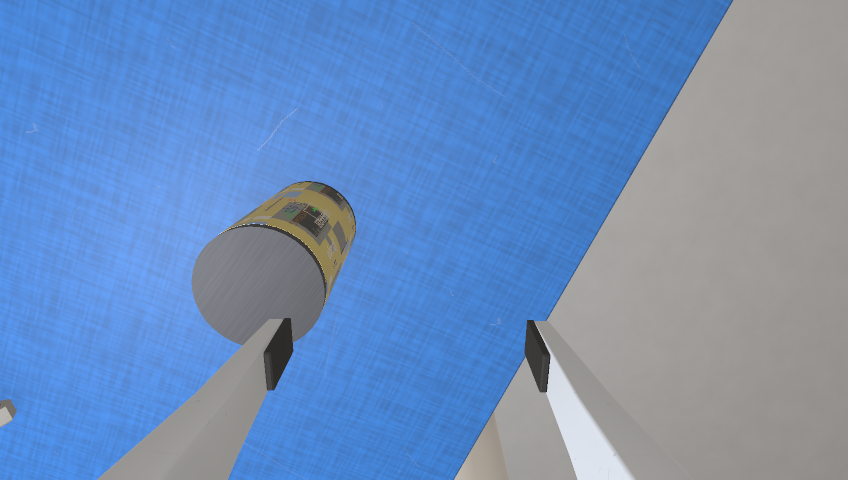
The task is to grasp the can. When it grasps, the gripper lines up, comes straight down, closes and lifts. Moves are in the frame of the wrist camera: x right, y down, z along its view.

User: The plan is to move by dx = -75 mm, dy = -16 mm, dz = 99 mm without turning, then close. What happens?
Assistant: It's held firmly, and lifts cleanly.

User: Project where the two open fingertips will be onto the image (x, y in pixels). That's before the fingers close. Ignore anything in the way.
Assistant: [205, 268] and [350, 269]

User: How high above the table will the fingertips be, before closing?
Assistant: 98 mm

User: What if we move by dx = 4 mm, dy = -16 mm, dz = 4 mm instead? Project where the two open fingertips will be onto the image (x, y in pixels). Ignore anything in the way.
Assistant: [307, 285] and [535, 287]

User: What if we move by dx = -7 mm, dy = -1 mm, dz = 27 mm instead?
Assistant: [293, 317] and [493, 319]

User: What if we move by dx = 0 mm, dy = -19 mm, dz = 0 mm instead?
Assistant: [292, 279] and [525, 281]

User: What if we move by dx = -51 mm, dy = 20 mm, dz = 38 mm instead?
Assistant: [193, 365] and [383, 367]

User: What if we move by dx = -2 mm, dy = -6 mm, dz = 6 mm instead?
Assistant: [292, 314] and [516, 316]

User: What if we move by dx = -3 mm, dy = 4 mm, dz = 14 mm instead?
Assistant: [294, 338] and [509, 340]

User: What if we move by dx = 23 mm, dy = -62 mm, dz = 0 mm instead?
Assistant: [359, 152] and [592, 154]
